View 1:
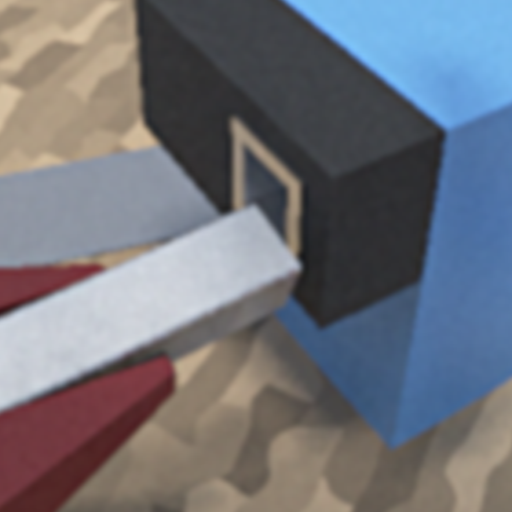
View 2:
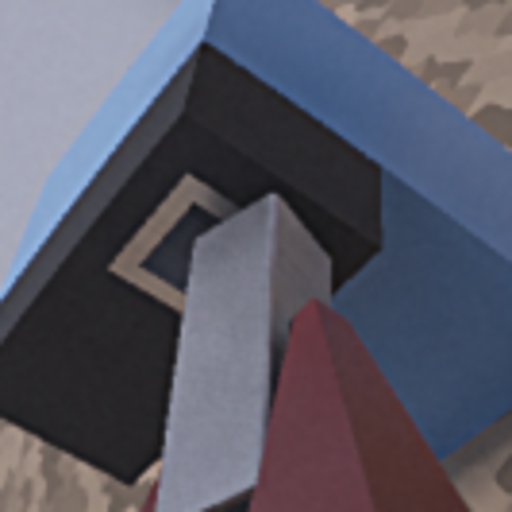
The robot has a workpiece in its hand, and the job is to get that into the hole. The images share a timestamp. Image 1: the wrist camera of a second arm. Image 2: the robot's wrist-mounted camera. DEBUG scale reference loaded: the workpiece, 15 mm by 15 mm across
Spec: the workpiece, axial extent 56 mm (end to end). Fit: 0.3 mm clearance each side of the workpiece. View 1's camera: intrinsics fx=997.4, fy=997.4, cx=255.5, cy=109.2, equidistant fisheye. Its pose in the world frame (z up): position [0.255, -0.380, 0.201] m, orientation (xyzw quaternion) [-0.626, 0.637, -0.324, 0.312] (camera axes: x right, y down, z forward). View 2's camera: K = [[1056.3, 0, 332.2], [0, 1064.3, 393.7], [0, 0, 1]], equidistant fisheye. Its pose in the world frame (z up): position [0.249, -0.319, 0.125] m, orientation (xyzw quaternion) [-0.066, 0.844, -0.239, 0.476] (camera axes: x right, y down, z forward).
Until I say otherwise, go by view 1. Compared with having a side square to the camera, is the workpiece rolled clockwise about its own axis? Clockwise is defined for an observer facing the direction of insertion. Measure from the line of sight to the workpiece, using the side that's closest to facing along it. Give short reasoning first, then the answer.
Across its leading end, its midline runs from (244, 224) to (291, 288)
Square to the camera, that would run from (249, 218) to (286, 293)
So it's rolled about 22° counterclockwise
So: No

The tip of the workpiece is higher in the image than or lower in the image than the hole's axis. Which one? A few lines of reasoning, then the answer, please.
Leading end at (267, 256), hole at (264, 196)
Gap along the axis ≈ 5.7 mm
Pushed straight in, it lands at (295, 244)
Its miss has a component of 56.1 px down in the image
Scale that way ≈ 5.5 px/mm
Offset = 56.1 / 5.5 = 10.2 mm
So: Lower

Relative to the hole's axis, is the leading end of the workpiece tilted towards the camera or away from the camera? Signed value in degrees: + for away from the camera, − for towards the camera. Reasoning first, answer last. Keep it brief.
If it were straight, the workpiece would be seen about 67° from end-on
It's seen about 65° from end-on
Its back end leans 67 - 65 = 2° towards the camera, so its leading end points away from the camera
So: 2

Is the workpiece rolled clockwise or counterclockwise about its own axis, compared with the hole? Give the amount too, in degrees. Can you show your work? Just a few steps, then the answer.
Across its leading end, its midline runs from (244, 224) to (291, 288)
Matched to the hole, that would run from (243, 232) to (293, 281)
So it's rolled about 17° clockwise
So: Clockwise, 17°

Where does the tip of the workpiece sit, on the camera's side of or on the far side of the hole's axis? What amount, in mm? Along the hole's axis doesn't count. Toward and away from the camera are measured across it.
Camera's side, 4.2 mm

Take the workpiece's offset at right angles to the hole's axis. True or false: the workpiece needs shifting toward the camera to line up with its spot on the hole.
False

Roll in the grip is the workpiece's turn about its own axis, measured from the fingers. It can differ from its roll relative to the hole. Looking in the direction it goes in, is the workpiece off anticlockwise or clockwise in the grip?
clockwise

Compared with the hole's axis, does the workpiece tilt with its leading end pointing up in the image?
Yes
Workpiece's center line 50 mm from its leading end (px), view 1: (12, 378)
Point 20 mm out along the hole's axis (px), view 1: (168, 235)
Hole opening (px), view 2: (206, 260)
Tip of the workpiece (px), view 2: (262, 252)
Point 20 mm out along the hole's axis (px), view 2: (190, 346)
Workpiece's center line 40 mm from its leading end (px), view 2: (251, 445)
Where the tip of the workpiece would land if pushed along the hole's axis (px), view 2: (265, 230)

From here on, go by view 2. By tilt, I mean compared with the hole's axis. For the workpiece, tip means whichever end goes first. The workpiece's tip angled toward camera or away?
away

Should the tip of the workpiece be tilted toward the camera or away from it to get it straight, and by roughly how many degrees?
Toward the camera, 3°
